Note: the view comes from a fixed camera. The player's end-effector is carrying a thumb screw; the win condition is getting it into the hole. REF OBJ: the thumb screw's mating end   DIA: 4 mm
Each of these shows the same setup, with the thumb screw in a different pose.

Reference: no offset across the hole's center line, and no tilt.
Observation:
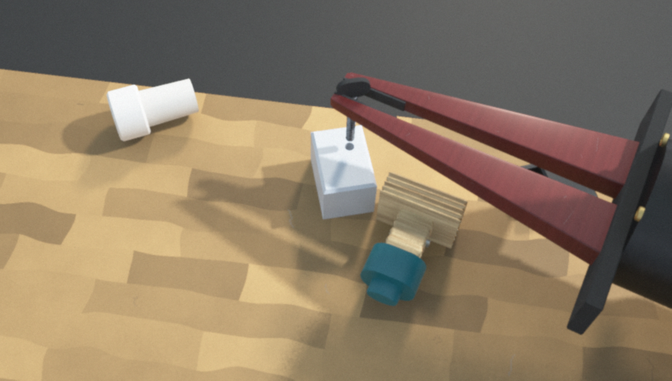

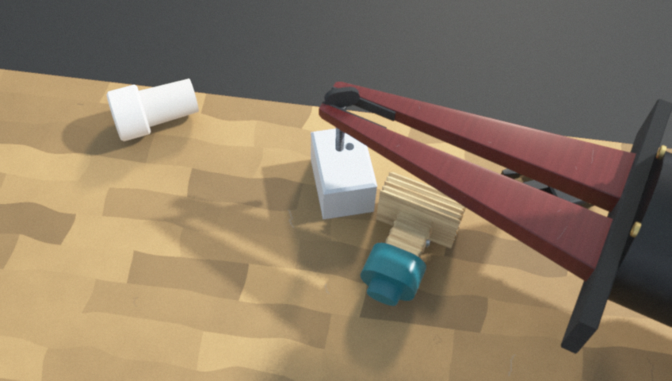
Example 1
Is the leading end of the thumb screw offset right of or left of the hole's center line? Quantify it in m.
Left, 0.0042 m
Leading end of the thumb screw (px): [339, 148]
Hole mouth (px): [349, 146]
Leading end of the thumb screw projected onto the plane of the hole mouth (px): [338, 162]
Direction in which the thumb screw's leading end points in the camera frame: [-0.02, 0.53, 0.85]

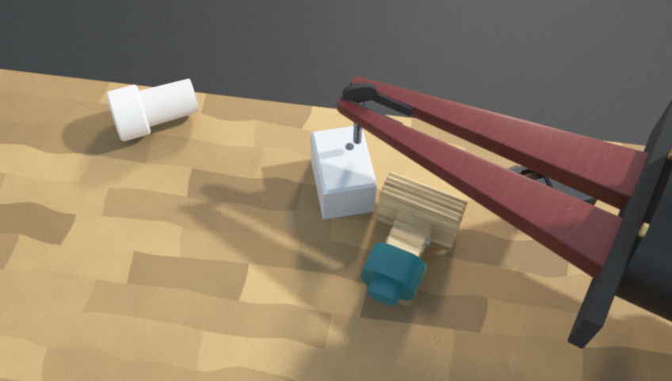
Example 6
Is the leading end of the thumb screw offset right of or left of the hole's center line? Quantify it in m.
Right, 0.0032 m
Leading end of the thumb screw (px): [357, 140]
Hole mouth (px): [349, 146]
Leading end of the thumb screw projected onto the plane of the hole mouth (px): [356, 149]
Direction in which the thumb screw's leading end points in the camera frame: [0.00, 0.50, 0.87]

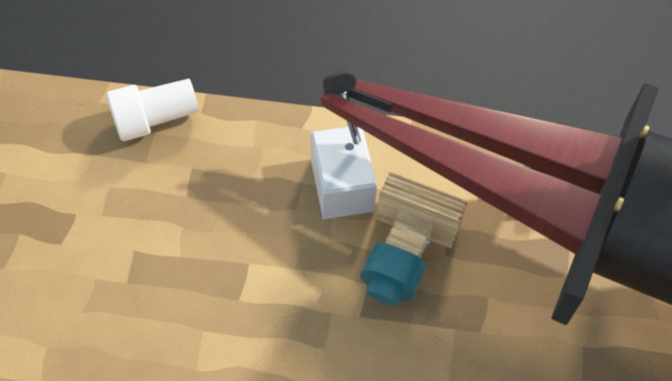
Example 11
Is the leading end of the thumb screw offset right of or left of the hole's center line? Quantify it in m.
Right, 0.0034 m
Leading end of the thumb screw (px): [357, 141]
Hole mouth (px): [349, 146]
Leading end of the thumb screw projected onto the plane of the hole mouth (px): [357, 145]
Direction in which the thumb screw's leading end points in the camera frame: [0.23, 0.65, 0.72]

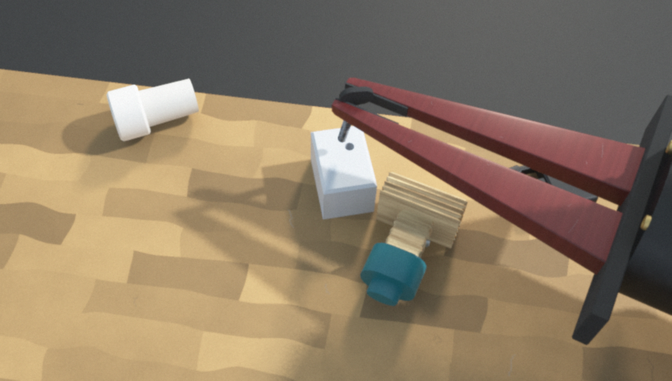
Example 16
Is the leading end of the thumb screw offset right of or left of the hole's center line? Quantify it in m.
Left, 0.0036 m
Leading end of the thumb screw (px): [341, 139]
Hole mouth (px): [349, 146]
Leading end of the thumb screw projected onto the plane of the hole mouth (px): [341, 149]
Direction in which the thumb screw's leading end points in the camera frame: [-0.16, 0.43, 0.89]

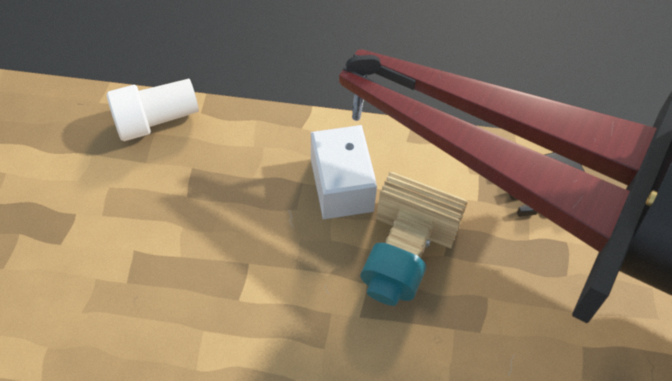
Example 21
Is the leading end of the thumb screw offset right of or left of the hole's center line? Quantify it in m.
Right, 0.0020 m
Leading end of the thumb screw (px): [356, 117]
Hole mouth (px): [349, 146]
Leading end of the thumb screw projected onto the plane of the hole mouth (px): [354, 138]
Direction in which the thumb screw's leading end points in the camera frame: [-0.06, 0.51, 0.86]

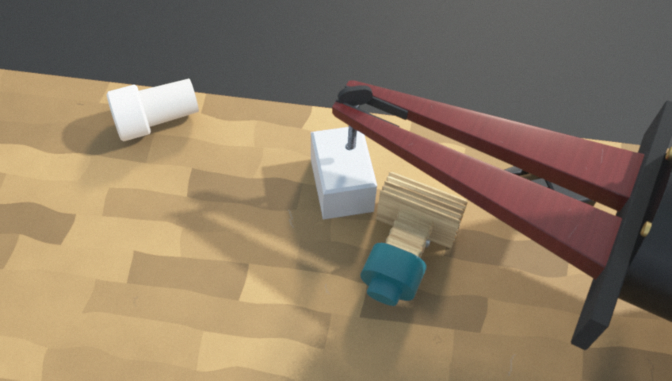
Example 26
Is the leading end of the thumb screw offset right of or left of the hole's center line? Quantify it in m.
Right, 0.0009 m
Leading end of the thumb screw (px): [351, 146]
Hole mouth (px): [349, 146]
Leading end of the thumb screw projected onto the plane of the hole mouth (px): [350, 157]
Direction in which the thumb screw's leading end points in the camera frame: [-0.02, 0.53, 0.85]

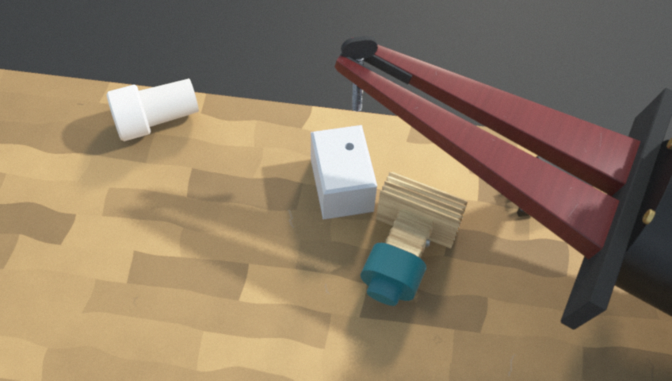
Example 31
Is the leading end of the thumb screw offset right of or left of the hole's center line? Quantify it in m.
Right, 0.0020 m
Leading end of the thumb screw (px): [356, 108]
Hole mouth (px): [349, 146]
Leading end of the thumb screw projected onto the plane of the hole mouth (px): [353, 148]
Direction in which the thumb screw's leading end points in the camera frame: [0.00, 0.57, 0.82]
